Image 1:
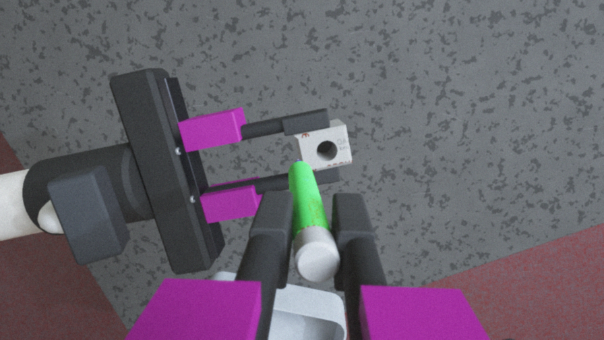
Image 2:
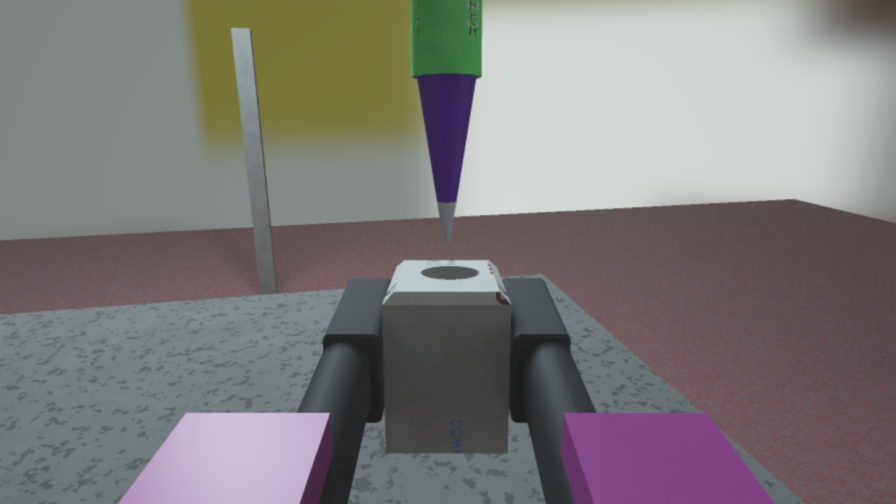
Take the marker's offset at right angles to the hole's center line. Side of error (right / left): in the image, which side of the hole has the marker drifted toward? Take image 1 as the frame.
Left
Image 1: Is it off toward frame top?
No
